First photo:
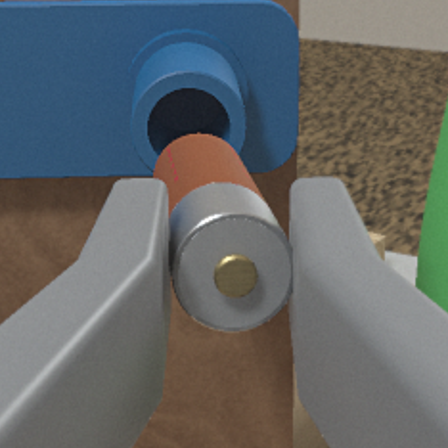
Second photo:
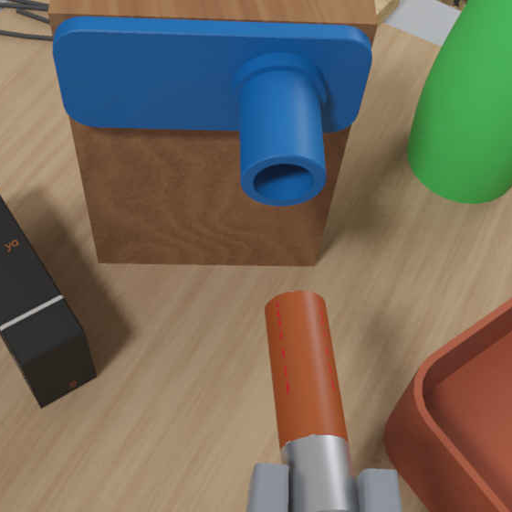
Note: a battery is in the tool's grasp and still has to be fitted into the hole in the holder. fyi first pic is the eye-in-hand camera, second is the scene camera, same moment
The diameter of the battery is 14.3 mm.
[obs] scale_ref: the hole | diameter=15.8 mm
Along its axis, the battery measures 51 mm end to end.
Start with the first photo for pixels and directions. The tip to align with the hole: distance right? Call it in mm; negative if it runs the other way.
-1

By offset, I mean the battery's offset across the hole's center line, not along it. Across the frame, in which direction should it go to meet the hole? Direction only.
left

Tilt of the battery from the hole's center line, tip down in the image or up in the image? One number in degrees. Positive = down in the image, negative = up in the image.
+4.9

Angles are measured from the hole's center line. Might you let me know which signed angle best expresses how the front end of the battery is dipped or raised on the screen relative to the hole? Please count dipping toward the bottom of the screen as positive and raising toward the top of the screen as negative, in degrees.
+4.9°

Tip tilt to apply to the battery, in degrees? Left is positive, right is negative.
-3.3°

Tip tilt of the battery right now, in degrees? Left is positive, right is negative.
+3.3°

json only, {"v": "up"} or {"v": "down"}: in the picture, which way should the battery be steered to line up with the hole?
{"v": "down"}

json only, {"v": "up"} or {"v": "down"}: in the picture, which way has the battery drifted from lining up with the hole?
{"v": "up"}
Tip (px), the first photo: (198, 177)
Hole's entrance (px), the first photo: (189, 128)
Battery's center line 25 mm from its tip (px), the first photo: (213, 218)
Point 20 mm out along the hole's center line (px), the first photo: (190, 158)
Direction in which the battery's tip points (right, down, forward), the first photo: [-0.12, -0.27, 0.96]
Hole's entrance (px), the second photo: (283, 182)
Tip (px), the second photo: (294, 306)
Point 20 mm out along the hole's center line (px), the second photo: (286, 248)
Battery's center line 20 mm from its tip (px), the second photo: (305, 384)
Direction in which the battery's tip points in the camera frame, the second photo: [-0.08, -0.80, 0.59]
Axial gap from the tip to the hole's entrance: 37 mm
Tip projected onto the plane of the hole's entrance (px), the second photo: (287, 178)
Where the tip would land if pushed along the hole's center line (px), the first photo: (193, 118)

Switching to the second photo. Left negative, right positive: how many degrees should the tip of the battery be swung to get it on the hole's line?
4.0°

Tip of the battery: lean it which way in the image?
Right
